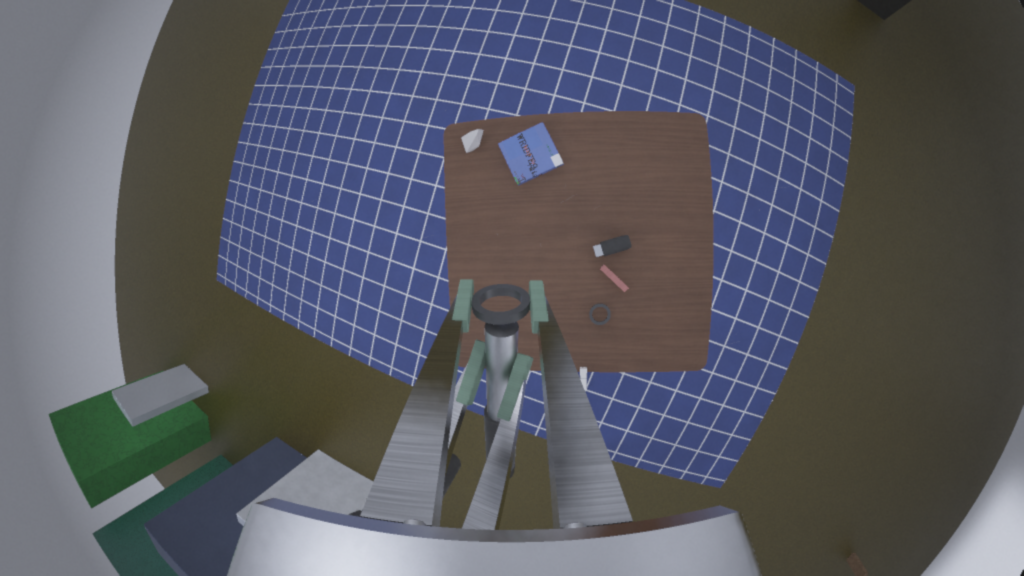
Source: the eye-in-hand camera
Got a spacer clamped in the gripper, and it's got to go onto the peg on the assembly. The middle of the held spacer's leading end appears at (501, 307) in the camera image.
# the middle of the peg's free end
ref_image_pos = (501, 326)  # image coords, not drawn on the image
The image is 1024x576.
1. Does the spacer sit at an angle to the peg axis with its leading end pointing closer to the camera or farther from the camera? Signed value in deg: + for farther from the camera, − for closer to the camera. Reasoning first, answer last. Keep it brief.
Leading end at (501, 307)
10 mm back along its center line: (500, 289)
If it were straight, that would be at (501, 289)
The difference has a component of 0.3 px farther from the camera
At about 1.2 px/mm, that's 0.3 / 1.2 = 0.2 mm
Its rear end leans asin(0.2 / 10) = 1° that way, so its leading end points closer to the camera
Answer: -1
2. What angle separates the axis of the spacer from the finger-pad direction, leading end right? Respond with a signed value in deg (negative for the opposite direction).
3
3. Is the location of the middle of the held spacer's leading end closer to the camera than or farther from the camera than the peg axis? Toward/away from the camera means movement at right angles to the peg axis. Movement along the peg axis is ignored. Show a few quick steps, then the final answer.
Leading end at (501, 307), peg at (501, 326)
Gap along the axis ≈ 1.1 mm
Pushed straight on, it lands at (501, 309)
Its miss has a component of 17.1 px farther from the camera
Scale that way ≈ 1.33 px/mm
Offset = 17.1 / 1.33 = 12.9 mm
Answer: Farther
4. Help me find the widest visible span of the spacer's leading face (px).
58 px
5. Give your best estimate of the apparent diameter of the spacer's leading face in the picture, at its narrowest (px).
33 px
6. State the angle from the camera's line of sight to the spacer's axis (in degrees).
55°
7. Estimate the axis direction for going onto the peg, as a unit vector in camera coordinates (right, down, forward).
[-0.02, 0.84, 0.55]
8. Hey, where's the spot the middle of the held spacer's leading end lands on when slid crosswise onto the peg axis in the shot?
(501, 324)
